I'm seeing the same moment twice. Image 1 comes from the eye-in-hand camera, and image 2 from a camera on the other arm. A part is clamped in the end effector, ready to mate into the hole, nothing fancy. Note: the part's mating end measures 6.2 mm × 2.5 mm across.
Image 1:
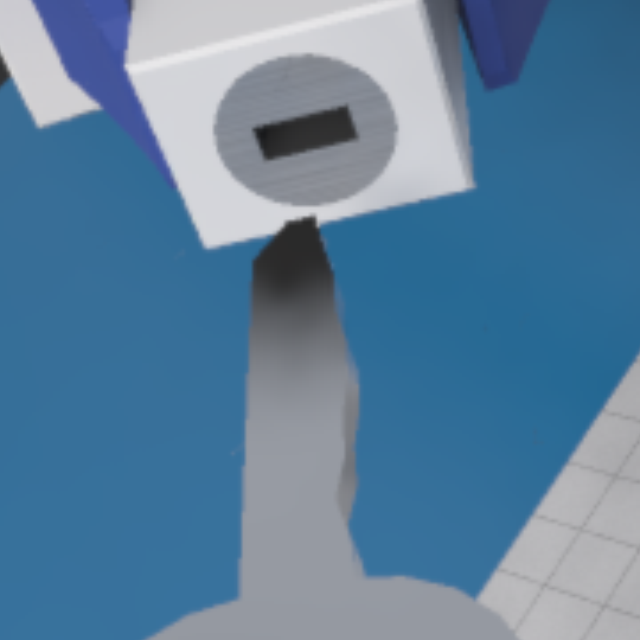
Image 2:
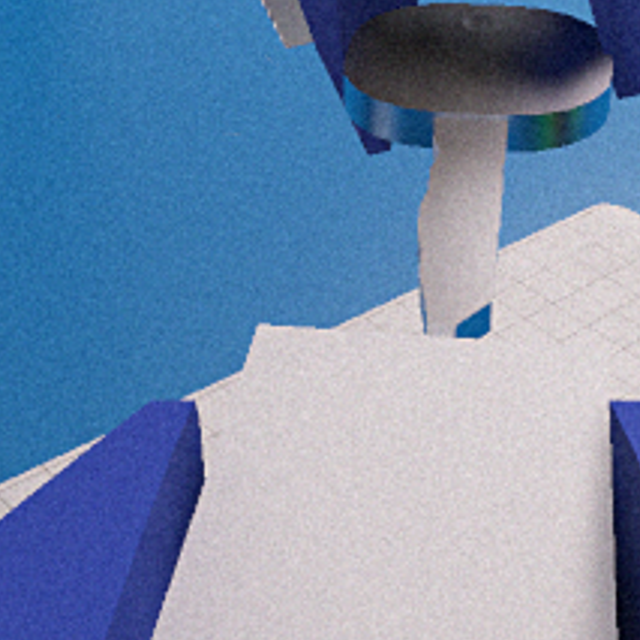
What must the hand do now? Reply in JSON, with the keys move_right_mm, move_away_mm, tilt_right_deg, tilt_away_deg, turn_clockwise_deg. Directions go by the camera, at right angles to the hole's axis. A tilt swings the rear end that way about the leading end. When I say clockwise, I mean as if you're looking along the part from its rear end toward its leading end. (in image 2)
{"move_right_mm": 0.1, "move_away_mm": 0.0, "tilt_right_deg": 0, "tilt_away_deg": 0, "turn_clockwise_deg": 0}

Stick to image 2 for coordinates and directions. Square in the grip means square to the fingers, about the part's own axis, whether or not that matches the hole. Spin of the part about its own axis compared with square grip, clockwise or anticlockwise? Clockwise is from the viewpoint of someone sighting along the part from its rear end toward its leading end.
Anticlockwise

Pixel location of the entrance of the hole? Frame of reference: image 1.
(305, 133)

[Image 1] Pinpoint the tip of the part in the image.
(306, 232)

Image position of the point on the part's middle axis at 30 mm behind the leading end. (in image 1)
(304, 619)

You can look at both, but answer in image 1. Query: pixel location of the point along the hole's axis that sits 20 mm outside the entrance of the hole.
(303, 342)

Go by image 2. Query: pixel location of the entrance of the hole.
(429, 442)

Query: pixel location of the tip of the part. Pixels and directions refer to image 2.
(441, 339)

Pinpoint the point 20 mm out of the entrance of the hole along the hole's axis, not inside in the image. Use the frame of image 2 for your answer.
(454, 259)

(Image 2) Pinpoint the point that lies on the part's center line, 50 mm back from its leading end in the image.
(483, 33)

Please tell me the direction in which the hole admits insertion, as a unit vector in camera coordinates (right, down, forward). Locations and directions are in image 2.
[-0.11, 0.51, -0.85]

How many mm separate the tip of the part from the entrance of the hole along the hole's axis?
10 mm

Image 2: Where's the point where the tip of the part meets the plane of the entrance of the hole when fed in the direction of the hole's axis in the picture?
(426, 441)

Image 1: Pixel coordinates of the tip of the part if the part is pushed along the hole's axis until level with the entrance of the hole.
(307, 132)

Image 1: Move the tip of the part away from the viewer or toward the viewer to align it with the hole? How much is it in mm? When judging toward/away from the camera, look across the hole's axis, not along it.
0 mm
